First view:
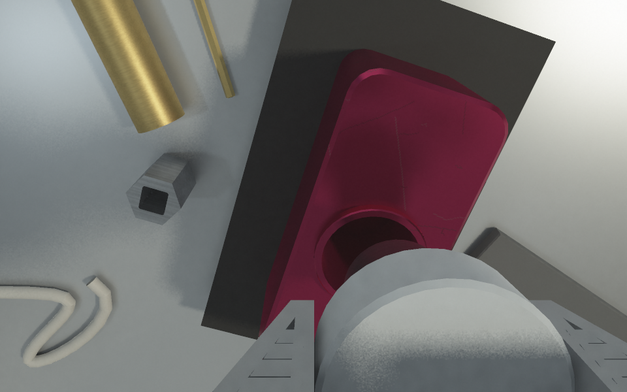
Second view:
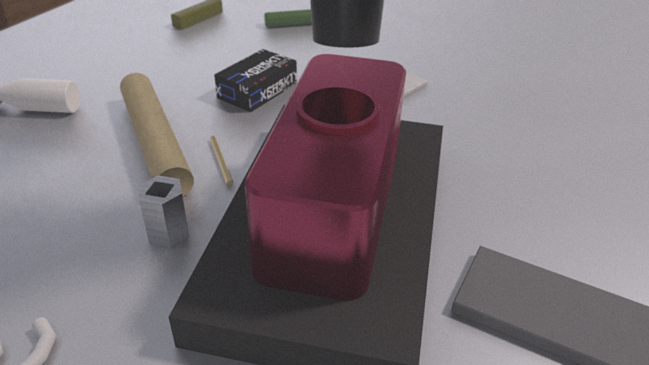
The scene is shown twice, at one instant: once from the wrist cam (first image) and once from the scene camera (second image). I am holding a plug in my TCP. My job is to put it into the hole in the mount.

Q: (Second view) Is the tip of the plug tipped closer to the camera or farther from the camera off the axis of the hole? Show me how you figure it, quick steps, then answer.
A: Tip at [346, 39]
10 mm back along its center line: [346, 13]
If it were straight, that would be at [347, 15]
The difference has a component of 2.0 px farther from the camera
At about 1.0 px/mm, that's 2.0 / 1.0 = 2.0 mm
Its rear end leans asin(2.0 / 10) = 12° that way, so its tip points closer to the camera
Answer: closer
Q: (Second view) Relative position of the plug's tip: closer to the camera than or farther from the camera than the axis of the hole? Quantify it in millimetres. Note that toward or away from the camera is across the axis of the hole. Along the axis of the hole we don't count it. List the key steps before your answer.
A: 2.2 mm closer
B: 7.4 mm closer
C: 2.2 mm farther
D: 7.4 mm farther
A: The second view: tip at [346, 39], hole at [338, 104]
The first view: tip at [395, 290], hole at [371, 261]
Let g be the gap along the axis, d the offset away from the second view's camera, and s the offset to the right in the second view
s ≈ 1.9 mm
In the second view it looks 25.4 mm out along the axis: 0.86 g + 0.51 d = 25.4
In the first view it looks 8.1 mm out along the axis: 0.53 g - 0.79 d + 0.31 s = 8.1
Solving: g = 25.2 mm, d = 7.4 mm
Answer: D
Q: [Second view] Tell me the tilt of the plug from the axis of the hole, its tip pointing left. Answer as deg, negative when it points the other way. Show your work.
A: Tip at [346, 39]
10 mm back along its center line: [346, 13]
If it were straight, that would be at [347, 15]
The difference has a component of 0.6 px left
At about 2.61 px/mm, that's 0.6 / 2.61 = 0.2 mm
Its rear end leans asin(0.2 / 10) = 1° that way, so its tip points right
Answer: -1
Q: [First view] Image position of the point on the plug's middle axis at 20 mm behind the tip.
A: [412, 328]
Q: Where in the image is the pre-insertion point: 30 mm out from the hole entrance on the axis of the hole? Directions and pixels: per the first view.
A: [384, 325]
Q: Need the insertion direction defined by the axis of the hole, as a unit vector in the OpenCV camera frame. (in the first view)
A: [0.00, -0.40, 0.92]
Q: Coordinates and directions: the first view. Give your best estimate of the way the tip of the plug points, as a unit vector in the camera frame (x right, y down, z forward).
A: [-0.01, -0.20, 0.98]
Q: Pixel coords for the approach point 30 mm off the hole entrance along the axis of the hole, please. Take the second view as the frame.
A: [341, 35]
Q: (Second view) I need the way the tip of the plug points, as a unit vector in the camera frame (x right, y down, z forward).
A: [-0.01, 0.89, 0.45]
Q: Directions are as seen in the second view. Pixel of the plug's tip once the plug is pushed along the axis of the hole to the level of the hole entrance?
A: [343, 96]
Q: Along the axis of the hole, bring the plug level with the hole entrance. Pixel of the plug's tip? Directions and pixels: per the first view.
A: [382, 240]
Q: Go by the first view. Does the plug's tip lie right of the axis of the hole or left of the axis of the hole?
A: right
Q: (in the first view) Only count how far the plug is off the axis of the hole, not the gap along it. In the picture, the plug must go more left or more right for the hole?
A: More left
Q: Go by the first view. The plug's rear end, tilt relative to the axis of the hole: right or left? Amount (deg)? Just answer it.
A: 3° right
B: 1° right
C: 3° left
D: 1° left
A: A
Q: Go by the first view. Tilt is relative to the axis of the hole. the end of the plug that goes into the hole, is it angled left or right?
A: left
